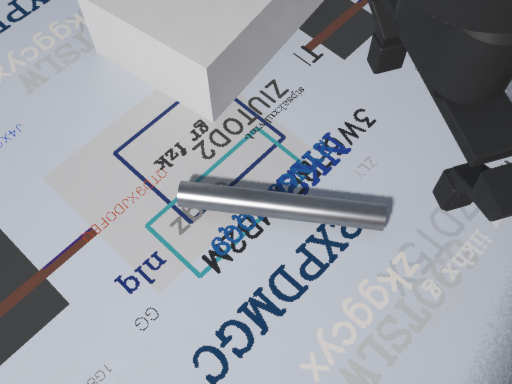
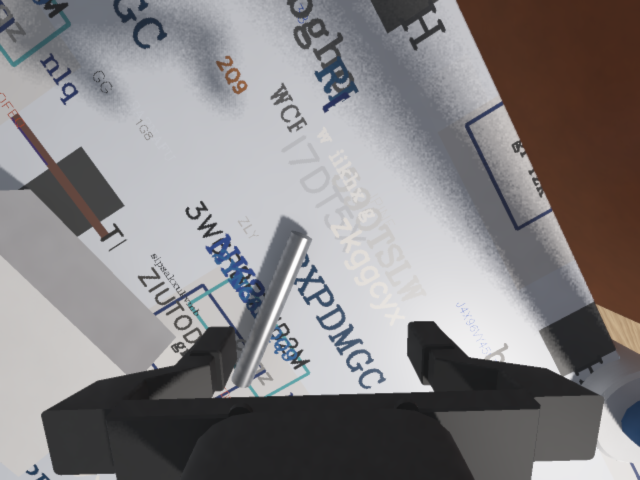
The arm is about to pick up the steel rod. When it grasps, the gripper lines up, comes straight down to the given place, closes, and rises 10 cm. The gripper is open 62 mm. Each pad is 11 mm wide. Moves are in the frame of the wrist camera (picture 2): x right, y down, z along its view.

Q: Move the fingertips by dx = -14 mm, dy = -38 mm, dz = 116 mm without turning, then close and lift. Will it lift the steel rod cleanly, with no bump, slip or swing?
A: No.

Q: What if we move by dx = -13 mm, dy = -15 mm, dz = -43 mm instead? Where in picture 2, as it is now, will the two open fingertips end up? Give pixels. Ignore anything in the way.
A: (125, 340) and (402, 332)

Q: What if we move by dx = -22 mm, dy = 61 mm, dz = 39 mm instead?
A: (213, 441) and (340, 438)

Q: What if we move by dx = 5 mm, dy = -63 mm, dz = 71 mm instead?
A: (276, 197) and (381, 194)
